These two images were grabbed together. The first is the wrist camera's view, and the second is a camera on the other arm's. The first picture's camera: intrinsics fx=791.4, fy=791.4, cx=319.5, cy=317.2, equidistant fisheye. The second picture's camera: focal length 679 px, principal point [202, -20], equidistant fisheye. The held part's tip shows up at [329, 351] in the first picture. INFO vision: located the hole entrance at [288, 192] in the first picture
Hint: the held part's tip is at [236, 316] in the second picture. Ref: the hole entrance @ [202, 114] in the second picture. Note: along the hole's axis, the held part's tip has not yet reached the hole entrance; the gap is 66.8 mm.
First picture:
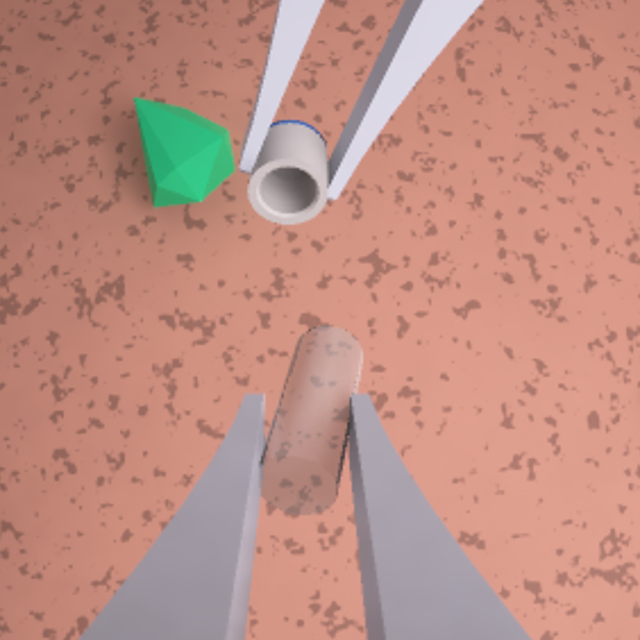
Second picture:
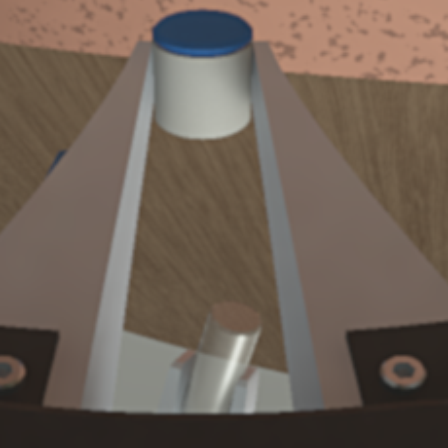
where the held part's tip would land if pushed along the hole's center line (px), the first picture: [326, 188]
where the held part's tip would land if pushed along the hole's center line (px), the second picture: [243, 125]
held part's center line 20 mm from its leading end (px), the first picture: [316, 406]
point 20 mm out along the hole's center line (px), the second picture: [202, 179]
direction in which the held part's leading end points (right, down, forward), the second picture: [0.21, -0.96, -0.20]
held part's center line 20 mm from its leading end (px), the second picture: [220, 362]
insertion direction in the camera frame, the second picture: [0.00, -0.95, -0.31]
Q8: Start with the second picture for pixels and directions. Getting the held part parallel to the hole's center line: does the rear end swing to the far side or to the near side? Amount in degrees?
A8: 6 degrees to the far side
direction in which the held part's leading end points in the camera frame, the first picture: [0.15, -0.55, 0.82]
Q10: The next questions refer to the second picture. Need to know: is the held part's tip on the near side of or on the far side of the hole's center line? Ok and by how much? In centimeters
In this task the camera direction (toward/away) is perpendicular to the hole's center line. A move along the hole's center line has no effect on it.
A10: 0.54 cm to the near side
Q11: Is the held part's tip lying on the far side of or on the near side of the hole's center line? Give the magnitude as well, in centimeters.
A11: 0.54 cm to the near side
